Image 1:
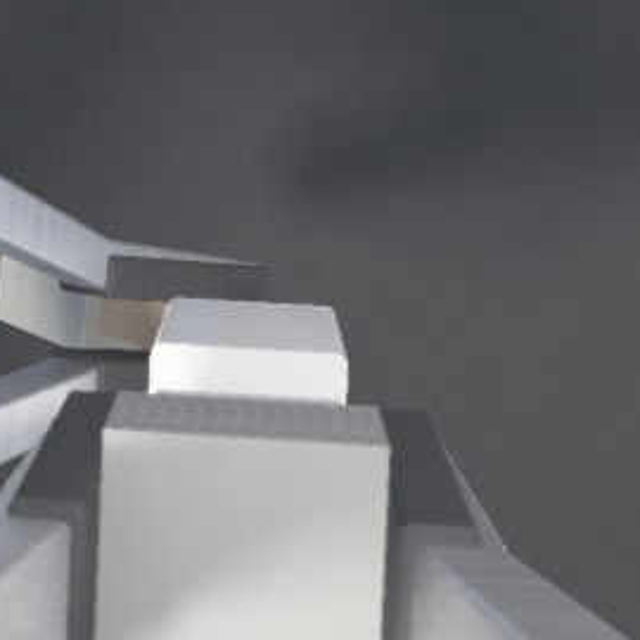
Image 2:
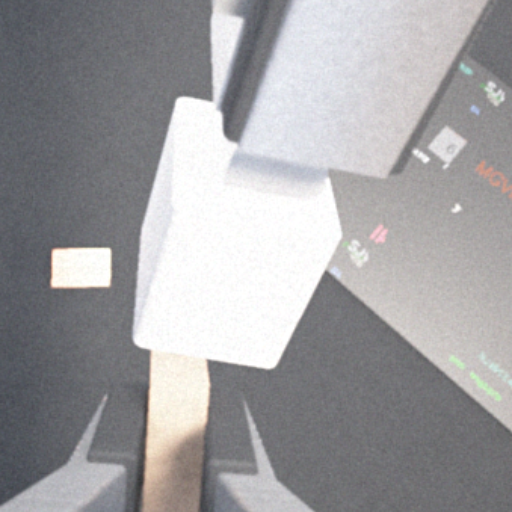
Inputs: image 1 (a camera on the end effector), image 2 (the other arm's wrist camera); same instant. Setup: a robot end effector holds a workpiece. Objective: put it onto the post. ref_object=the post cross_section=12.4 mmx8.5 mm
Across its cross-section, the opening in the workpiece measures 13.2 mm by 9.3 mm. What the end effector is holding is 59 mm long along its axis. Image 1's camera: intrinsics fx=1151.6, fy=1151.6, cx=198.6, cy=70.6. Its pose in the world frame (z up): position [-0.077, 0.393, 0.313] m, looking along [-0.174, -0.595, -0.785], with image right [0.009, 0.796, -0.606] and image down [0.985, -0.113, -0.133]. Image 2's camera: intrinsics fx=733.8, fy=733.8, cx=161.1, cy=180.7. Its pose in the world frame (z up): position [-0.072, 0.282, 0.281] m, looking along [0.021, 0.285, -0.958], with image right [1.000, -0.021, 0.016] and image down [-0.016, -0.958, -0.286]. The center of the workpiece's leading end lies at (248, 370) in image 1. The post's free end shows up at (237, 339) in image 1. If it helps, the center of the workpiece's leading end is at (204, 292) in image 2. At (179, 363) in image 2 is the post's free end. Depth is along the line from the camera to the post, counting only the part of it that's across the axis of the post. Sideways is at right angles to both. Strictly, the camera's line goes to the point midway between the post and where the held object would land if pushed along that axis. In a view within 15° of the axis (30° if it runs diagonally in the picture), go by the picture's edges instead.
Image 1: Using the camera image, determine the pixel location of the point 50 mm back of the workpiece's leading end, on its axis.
(241, 521)
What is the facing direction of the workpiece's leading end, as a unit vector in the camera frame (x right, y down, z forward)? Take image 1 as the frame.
[0.06, -0.04, 1.00]
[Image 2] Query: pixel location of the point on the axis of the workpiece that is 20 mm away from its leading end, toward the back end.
(243, 187)
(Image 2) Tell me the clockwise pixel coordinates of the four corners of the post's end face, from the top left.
(152, 345), (204, 347), (208, 384), (151, 381)
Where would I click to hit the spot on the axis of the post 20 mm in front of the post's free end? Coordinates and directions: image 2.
(187, 239)
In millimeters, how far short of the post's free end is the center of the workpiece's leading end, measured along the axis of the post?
13.6 mm
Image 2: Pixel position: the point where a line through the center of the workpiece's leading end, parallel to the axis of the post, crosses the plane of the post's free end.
(197, 379)
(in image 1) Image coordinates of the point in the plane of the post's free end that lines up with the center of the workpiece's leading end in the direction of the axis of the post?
(208, 357)
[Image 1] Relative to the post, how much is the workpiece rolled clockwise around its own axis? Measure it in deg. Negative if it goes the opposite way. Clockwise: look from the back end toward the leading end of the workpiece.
-2
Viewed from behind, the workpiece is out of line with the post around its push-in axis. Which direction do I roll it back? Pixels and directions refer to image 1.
Clockwise
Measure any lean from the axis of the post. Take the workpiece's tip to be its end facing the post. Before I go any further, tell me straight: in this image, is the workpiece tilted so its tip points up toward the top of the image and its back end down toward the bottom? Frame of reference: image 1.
Yes
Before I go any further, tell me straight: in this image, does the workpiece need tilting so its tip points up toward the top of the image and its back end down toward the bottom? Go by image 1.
No
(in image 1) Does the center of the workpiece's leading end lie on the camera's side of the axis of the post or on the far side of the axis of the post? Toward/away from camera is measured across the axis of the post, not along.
camera's side
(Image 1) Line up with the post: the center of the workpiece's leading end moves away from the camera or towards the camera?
away
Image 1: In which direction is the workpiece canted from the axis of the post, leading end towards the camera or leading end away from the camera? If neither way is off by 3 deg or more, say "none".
away
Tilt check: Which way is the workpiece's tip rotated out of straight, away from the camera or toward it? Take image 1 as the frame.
The tip is rotated 24° away from the camera.
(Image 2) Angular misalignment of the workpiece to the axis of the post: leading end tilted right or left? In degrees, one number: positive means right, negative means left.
-11
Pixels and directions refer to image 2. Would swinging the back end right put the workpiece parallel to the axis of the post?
no
